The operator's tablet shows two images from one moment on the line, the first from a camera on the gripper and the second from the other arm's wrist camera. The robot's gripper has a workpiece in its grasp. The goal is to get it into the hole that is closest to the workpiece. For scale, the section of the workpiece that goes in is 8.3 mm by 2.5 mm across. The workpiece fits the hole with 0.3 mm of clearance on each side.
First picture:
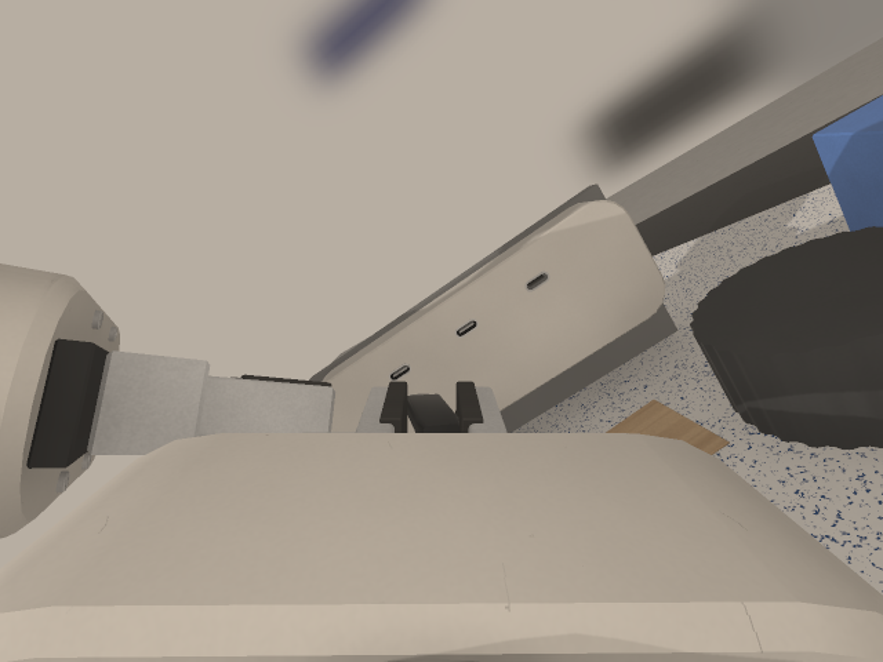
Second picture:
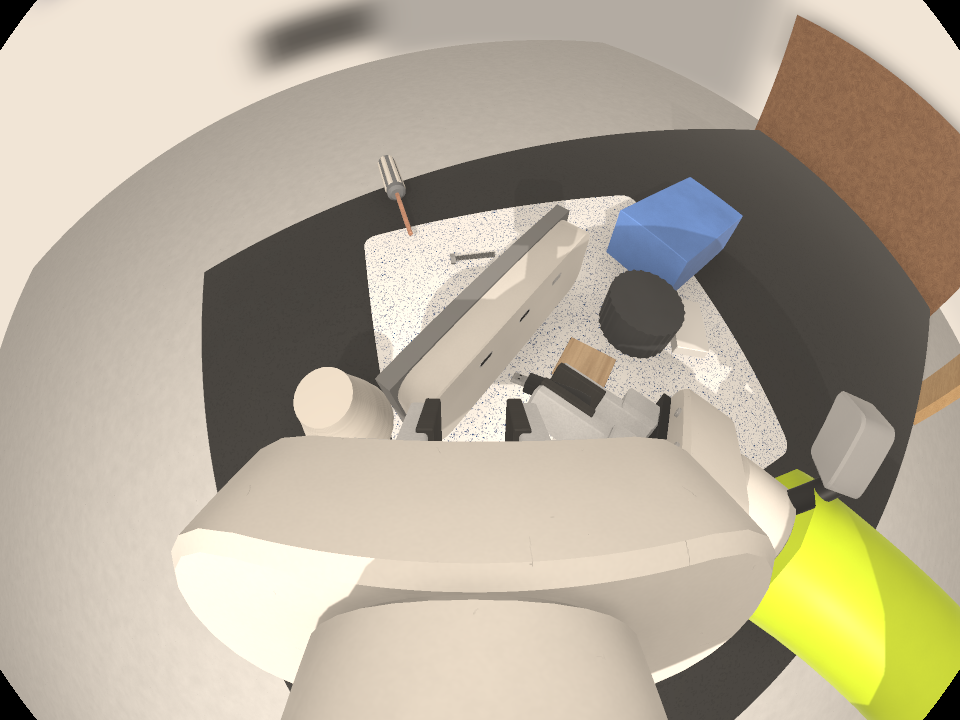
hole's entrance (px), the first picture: [400, 372]
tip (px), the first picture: [419, 397]
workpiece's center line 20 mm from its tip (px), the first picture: [429, 412]
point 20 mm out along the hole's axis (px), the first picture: [395, 392]
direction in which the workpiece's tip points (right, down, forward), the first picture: [-0.21, -0.11, 0.97]
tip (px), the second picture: [512, 376]
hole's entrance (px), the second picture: [486, 359]
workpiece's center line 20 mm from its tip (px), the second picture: [551, 391]
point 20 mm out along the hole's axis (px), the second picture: [521, 383]
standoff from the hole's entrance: 0.0133 m
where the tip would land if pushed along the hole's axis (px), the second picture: [491, 362]
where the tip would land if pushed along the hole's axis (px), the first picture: [420, 383]

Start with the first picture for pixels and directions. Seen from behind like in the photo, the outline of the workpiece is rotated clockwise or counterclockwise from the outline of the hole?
clockwise

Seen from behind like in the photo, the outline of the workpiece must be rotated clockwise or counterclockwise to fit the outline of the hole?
counterclockwise

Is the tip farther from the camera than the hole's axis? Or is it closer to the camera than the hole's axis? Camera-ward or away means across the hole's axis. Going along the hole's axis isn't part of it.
farther

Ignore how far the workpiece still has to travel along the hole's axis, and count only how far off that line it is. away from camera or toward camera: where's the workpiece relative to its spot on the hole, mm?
away from camera, 3.4 mm

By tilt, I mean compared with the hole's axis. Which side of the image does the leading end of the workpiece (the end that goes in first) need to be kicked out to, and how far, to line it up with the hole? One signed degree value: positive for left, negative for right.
-10°

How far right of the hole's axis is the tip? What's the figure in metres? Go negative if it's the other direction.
0.0087

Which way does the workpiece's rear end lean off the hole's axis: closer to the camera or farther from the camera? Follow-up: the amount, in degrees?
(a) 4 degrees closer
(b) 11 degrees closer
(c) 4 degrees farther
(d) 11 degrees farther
b

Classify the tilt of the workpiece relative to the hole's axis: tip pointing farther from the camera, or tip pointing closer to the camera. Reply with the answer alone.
farther
